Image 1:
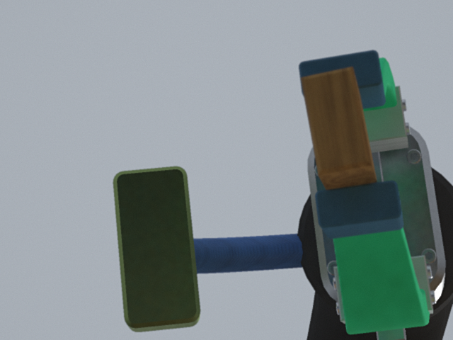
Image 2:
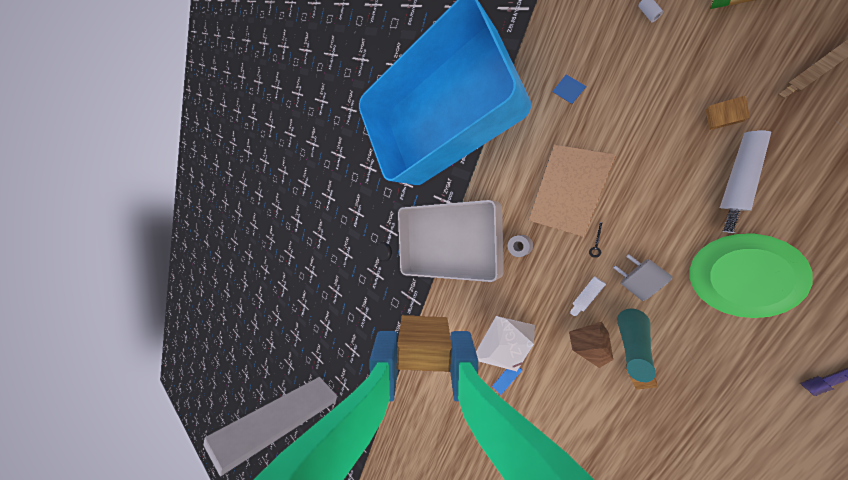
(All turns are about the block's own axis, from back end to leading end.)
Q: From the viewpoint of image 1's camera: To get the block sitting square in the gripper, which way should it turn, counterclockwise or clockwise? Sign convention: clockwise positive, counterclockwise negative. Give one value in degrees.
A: 2.9

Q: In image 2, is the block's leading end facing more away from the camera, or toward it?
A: Away
